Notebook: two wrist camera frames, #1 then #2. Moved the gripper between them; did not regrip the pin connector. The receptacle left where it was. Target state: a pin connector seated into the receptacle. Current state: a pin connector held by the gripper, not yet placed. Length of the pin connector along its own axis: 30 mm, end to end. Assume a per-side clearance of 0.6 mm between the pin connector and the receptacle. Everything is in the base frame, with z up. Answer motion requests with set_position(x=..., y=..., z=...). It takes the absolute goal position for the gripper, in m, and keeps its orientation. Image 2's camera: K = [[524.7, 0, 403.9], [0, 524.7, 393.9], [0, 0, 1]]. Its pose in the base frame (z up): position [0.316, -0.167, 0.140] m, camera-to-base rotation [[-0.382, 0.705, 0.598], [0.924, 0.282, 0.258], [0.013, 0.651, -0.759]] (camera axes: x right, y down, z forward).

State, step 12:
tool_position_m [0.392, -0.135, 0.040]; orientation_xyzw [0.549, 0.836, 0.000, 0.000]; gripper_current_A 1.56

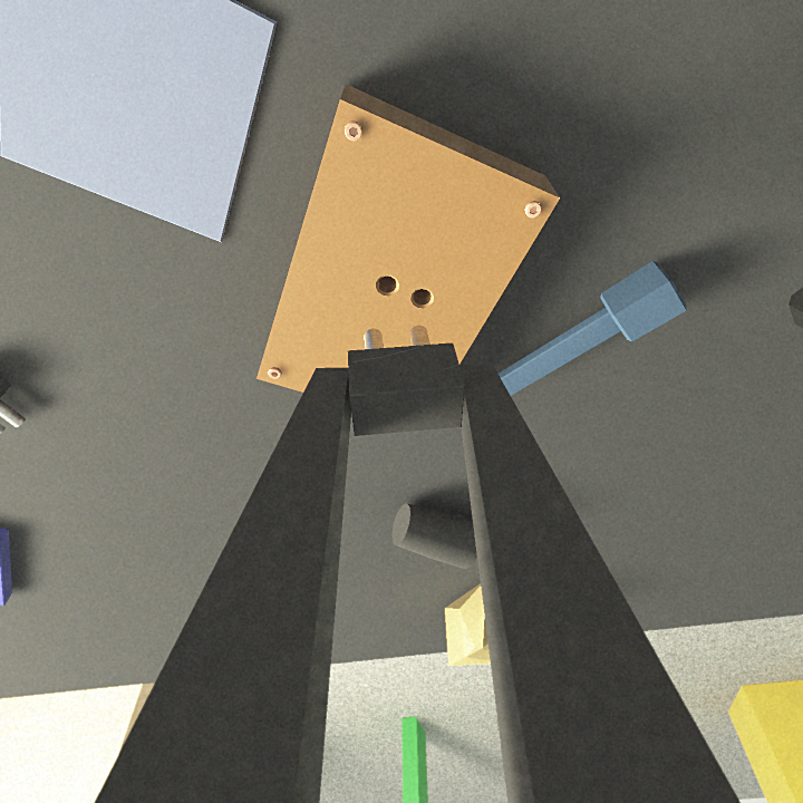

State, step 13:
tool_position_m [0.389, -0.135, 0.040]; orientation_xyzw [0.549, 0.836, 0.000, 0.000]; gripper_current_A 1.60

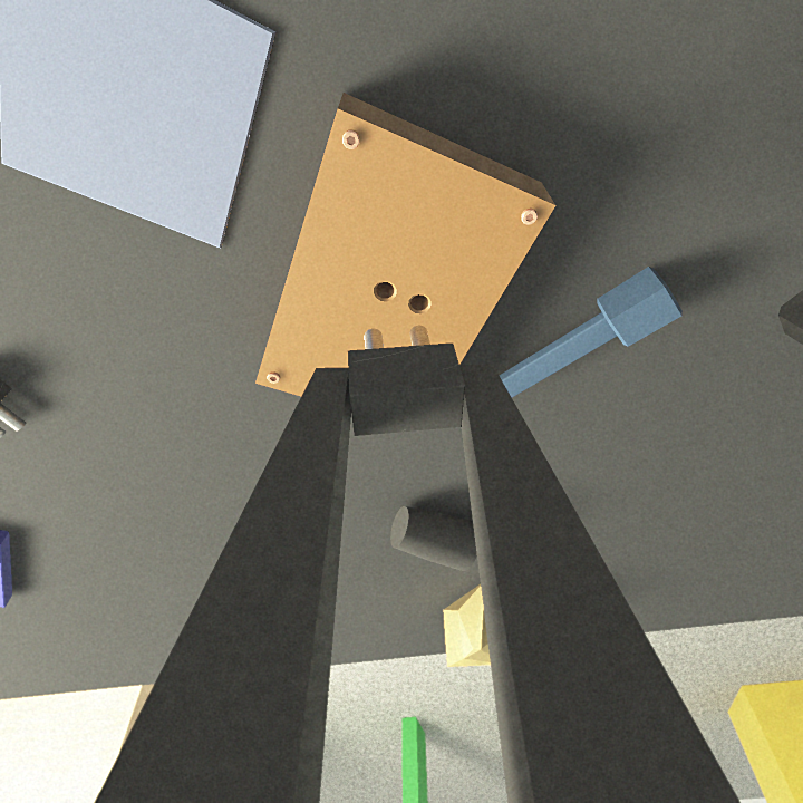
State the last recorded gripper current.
1.60 A
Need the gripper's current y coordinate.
-0.135
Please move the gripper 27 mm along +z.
set_position(x=0.389, y=-0.135, z=0.067)
